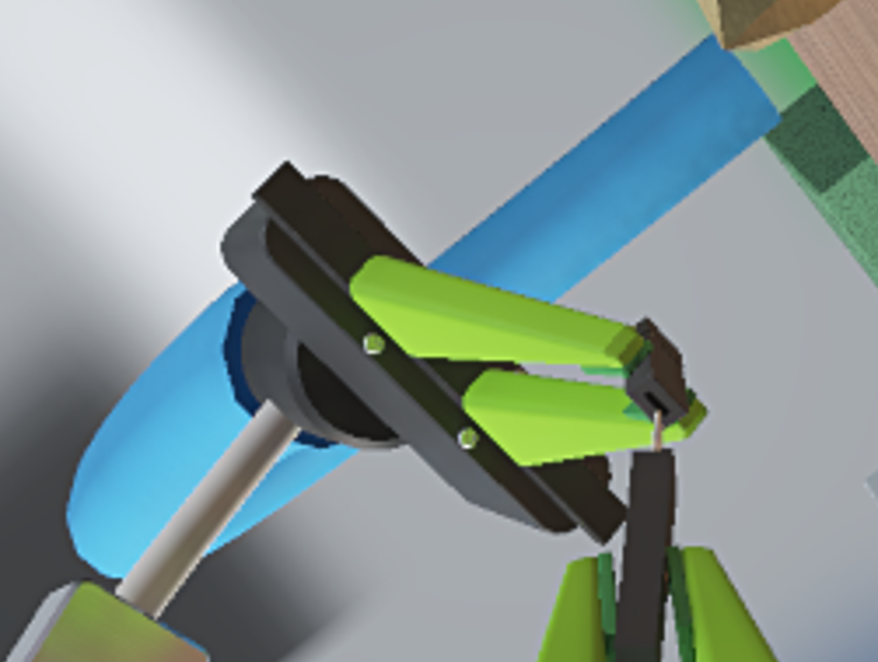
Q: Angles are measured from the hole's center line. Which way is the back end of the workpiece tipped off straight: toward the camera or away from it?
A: The back end is tipped toward the camera.
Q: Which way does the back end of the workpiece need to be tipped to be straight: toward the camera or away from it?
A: The back end needs to be tipped away from the camera.
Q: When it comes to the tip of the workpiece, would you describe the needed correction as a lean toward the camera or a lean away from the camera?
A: Toward
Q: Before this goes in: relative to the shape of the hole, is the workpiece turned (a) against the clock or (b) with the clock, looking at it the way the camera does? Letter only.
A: b
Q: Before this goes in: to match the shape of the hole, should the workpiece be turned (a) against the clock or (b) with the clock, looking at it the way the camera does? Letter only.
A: a
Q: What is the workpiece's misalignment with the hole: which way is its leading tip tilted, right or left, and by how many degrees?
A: Right, 4.9 degrees
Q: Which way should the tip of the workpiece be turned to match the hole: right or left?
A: Left
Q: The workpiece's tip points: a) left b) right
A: b
